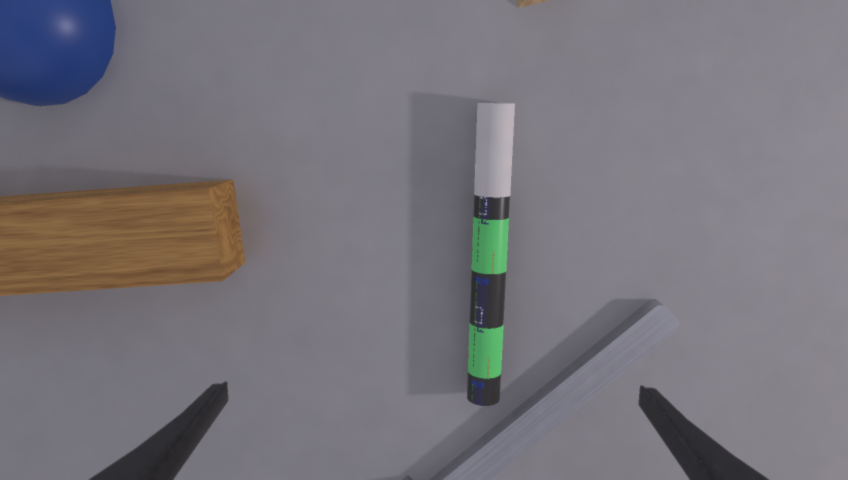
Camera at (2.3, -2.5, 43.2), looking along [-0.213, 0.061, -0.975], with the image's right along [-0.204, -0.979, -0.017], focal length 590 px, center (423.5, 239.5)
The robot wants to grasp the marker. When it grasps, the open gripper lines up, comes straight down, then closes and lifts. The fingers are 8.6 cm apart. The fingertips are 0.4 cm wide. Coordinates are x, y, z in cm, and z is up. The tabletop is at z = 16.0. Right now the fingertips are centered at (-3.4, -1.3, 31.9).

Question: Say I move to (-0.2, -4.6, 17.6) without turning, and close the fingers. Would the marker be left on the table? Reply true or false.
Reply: true

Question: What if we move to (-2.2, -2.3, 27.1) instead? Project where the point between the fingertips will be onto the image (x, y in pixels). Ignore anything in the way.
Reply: (456, 267)
